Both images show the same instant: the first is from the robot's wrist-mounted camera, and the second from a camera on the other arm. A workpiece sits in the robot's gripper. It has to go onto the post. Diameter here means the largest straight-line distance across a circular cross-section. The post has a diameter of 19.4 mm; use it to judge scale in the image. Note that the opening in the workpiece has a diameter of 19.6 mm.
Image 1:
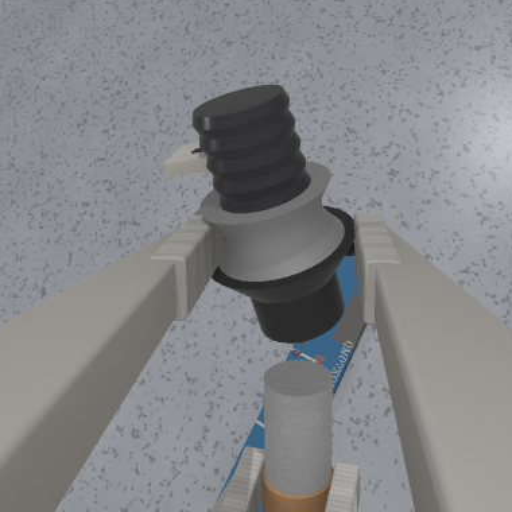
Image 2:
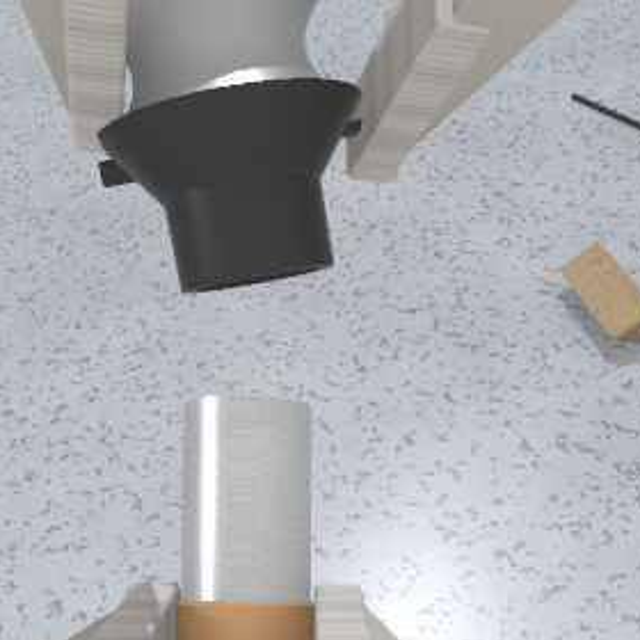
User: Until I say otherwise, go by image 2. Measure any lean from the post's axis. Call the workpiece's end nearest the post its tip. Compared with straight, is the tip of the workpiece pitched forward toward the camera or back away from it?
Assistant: The tip is pitched back away from the camera.
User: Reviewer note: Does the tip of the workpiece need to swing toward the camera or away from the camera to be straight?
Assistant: The tip needs to swing 16° toward the camera.
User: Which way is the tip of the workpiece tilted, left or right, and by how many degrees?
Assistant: Right, 11 degrees
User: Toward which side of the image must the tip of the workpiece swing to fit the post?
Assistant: Left
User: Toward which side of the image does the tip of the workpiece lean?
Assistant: Right
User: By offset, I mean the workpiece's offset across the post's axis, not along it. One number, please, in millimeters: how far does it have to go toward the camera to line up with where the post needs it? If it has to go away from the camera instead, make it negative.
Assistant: -1 mm
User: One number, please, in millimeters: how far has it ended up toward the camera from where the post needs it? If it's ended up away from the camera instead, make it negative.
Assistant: +1 mm
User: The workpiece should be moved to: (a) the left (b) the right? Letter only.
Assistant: a
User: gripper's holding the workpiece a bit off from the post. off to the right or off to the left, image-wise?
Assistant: to the right
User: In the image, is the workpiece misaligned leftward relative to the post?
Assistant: No
